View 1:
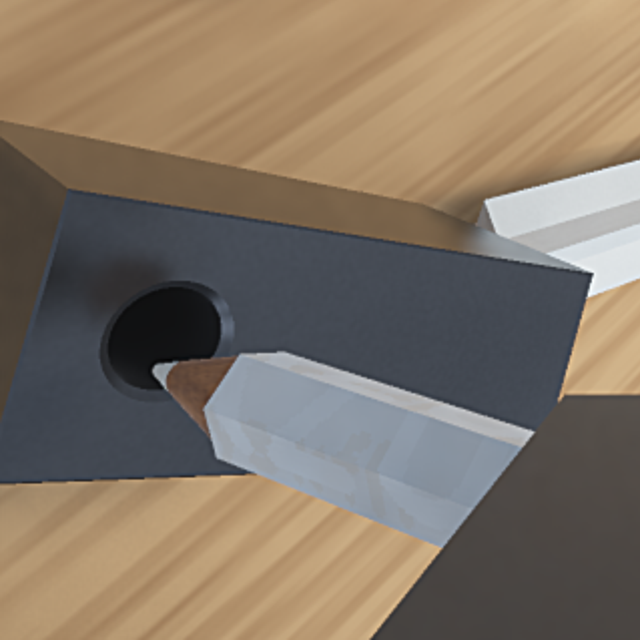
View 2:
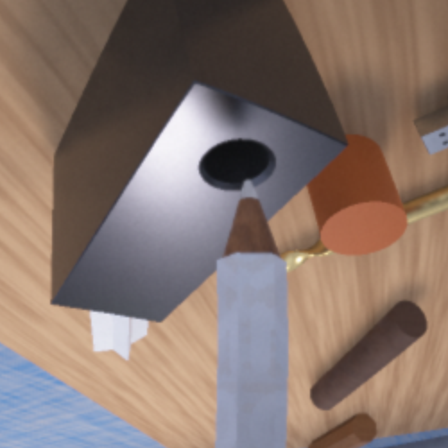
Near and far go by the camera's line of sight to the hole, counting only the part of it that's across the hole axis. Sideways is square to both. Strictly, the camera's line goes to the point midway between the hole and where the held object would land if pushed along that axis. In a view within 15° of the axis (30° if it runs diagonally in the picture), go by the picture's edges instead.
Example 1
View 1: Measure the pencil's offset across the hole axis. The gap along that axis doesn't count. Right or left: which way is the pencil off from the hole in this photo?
It's off to the left.

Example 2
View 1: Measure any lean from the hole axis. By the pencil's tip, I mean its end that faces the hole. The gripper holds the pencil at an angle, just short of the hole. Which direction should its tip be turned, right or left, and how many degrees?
Right, 19.7 degrees
